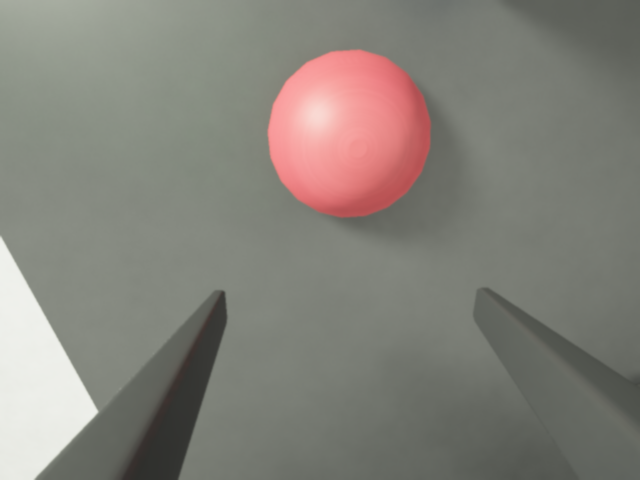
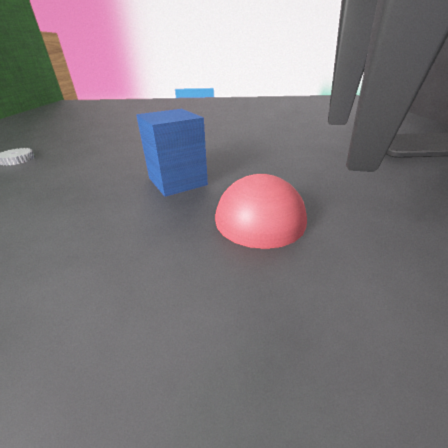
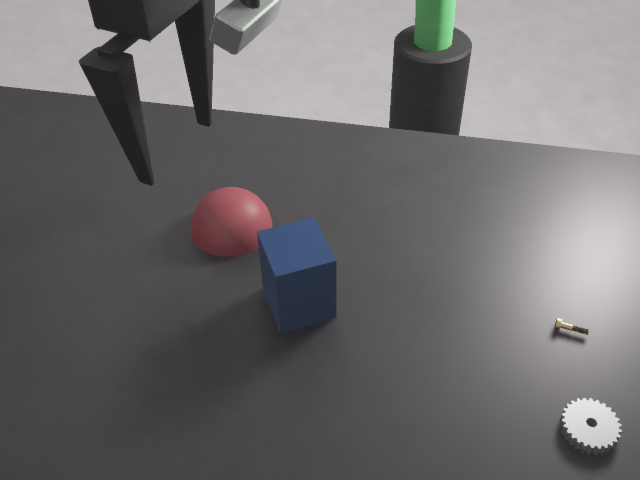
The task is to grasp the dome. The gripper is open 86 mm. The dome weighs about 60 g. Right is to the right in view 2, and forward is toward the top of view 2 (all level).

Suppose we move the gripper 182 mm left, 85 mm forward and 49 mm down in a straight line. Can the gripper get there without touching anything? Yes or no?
No
